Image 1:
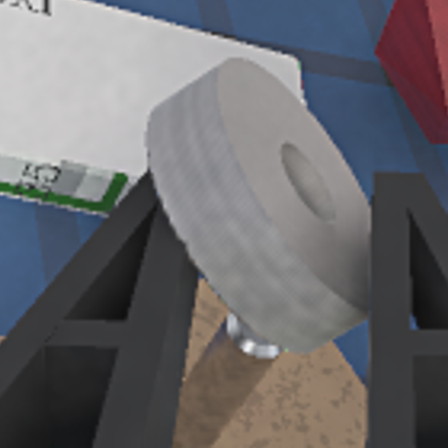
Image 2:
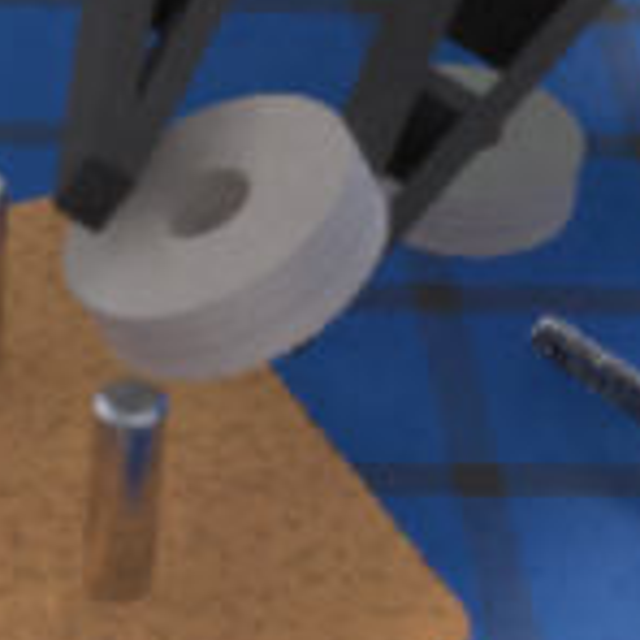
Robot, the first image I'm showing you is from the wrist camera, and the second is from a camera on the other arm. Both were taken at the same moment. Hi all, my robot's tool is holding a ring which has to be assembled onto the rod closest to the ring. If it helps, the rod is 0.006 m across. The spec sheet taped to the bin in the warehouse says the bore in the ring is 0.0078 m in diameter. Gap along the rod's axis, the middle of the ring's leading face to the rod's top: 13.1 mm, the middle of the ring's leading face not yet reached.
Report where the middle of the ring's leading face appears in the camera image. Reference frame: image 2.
[245, 269]

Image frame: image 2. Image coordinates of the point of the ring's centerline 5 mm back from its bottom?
[218, 224]

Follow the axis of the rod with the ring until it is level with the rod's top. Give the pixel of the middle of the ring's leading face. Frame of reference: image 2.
[231, 398]

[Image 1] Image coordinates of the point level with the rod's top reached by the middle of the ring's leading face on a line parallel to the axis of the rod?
[178, 318]

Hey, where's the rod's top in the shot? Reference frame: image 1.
[259, 325]

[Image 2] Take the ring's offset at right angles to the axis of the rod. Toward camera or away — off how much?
0.9 mm away from the camera.

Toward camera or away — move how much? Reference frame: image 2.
0.9 mm toward the camera.

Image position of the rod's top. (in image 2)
[131, 396]

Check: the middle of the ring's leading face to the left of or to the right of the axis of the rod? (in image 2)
right

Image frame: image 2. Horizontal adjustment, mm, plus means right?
-8.1 mm

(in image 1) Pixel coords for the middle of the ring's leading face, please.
[237, 226]

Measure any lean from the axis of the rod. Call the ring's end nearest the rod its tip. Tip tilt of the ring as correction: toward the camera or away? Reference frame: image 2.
As correction, the tip should be tilted 4° toward the camera.

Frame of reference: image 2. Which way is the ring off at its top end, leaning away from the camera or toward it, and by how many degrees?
Toward the camera, 4°

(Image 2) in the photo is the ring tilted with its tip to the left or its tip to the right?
right

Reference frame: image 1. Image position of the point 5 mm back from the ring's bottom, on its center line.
[285, 196]

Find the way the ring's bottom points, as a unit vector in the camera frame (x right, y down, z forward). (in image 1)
[-0.83, 0.51, 0.21]

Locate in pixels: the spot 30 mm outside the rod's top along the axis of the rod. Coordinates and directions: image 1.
[413, 106]

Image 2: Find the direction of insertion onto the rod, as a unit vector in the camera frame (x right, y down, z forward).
[-0.09, 0.80, 0.59]
